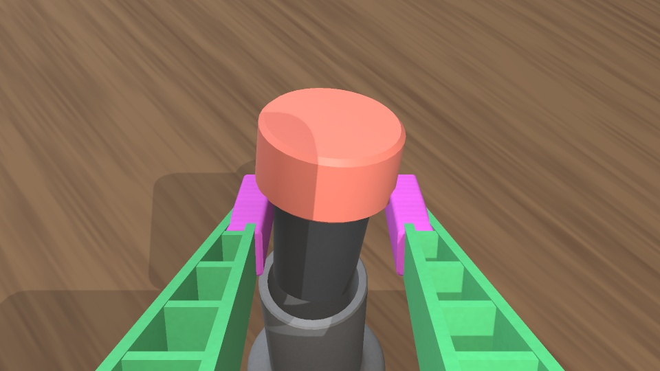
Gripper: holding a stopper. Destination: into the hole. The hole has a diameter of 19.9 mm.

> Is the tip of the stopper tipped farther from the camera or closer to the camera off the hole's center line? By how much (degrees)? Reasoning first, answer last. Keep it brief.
If it were straight, the stopper would be seen about 32° from end-on
It's seen about 47° from end-on
Its back end leans 47 - 32 = 15° farther from the camera, so its tip points closer to the camera
Answer: 15 degrees closer

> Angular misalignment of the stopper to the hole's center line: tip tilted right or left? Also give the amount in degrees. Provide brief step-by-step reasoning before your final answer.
Tip at (313, 273)
30 mm back along its center line: (328, 156)
If it were straight, that would be at (310, 184)
The difference has a component of 19.4 px right
At about 5.4 px/mm, that's 19.4 / 5.4 = 3.6 mm
Its back end leans asin(3.6 / 30) = 7° that way, so its tip points left
Answer: 7 degrees left
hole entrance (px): (313, 279)
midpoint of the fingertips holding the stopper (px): (329, 193)
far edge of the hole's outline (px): (311, 241)
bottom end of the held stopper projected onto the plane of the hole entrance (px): (313, 279)
